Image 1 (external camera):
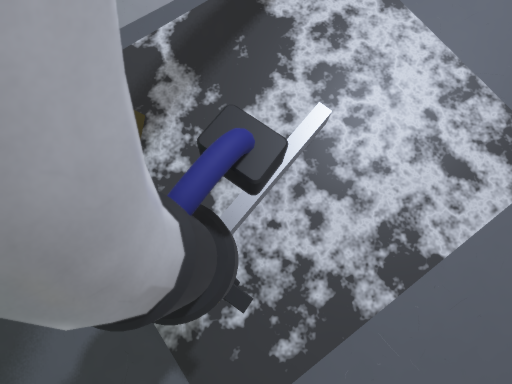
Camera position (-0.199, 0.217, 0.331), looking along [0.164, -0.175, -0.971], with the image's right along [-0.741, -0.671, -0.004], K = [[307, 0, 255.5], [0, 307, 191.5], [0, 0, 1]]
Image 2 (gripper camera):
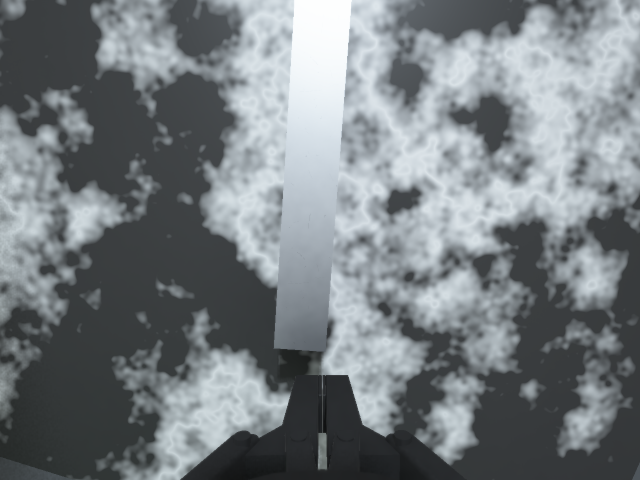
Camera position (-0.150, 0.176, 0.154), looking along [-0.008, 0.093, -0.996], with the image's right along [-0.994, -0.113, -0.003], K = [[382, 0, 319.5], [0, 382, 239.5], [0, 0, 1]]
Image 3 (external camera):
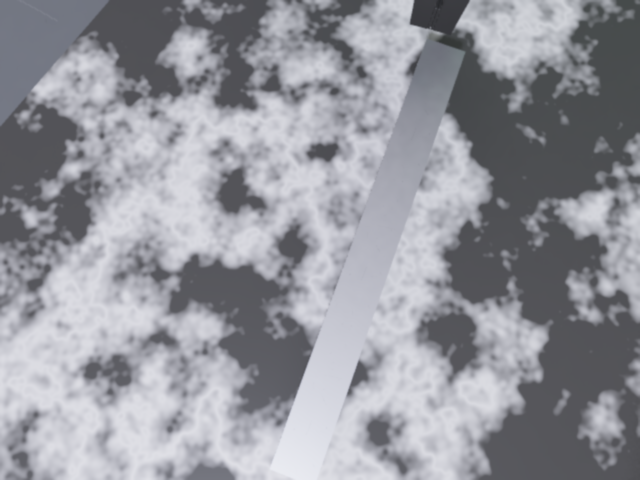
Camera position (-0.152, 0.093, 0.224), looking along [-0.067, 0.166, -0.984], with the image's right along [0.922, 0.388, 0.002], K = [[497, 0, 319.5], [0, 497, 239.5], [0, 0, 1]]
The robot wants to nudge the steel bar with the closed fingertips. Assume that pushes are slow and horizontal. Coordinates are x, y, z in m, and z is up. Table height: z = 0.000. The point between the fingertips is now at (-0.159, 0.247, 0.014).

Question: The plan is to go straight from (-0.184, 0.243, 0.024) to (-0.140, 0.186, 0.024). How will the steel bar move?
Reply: It slides, and turns clockwise by about 15° (seen from above).
